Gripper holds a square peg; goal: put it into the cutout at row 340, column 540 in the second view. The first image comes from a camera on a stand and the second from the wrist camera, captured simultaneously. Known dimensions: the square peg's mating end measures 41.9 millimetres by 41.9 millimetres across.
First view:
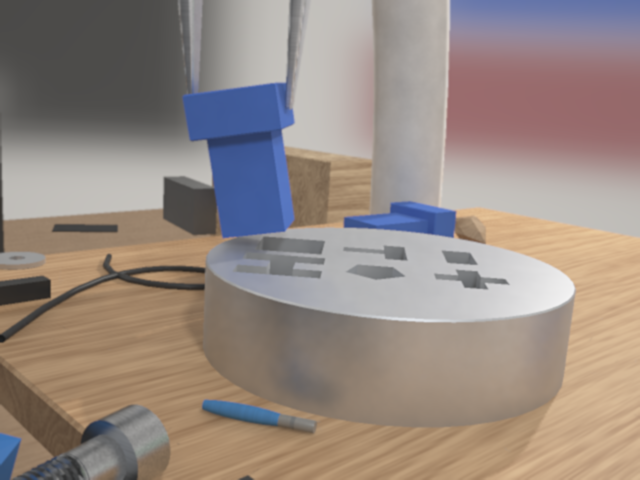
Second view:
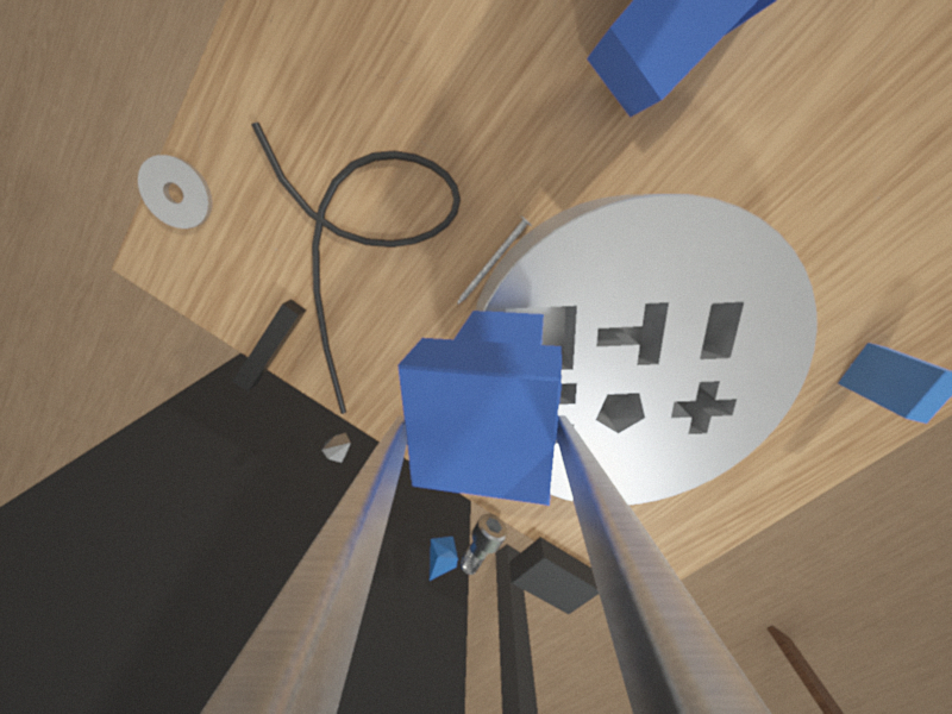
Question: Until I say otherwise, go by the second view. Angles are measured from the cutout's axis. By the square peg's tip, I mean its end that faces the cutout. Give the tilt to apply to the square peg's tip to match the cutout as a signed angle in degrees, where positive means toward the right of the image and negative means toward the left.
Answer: -11°
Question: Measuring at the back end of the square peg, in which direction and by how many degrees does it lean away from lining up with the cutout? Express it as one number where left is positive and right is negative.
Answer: +11°
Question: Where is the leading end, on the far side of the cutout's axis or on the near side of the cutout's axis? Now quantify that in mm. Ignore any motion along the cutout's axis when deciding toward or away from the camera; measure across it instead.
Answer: near side, 7.8 mm
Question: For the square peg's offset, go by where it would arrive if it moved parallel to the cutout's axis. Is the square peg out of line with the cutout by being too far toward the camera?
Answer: Yes
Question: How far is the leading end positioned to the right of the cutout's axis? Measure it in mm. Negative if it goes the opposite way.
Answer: -20.9
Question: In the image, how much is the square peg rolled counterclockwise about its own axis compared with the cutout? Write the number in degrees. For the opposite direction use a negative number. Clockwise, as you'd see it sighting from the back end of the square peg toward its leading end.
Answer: -3
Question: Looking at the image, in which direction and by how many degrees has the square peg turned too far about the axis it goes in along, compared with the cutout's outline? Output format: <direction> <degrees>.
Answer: clockwise 3
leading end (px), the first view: [259, 228]
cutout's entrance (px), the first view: [291, 245]
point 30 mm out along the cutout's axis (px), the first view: [293, 201]
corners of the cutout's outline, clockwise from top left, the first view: [263, 236], [325, 240], [321, 254], [254, 249]
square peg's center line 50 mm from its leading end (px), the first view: [248, 155]
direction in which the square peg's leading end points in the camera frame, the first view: [0.13, 0.97, 0.21]
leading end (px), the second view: [507, 344]
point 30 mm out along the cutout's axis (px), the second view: [549, 359]
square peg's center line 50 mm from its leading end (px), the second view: [494, 384]
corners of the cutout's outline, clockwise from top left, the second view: [505, 309], [577, 305], [573, 369], [507, 372]
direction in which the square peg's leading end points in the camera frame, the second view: [0.20, -0.42, 0.89]
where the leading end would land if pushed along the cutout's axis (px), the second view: [506, 339]
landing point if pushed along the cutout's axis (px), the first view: [259, 242]
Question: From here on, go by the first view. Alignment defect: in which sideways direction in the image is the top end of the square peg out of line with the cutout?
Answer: Left
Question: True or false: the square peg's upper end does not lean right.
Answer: true
